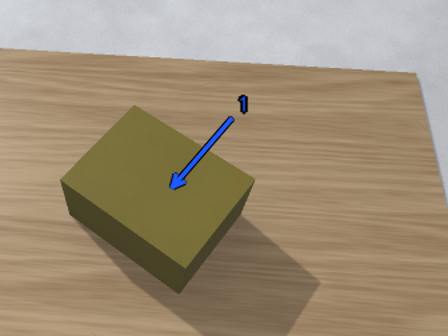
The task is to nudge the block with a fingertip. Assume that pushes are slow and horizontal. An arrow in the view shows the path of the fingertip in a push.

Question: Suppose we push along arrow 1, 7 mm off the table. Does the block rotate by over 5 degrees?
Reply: No.
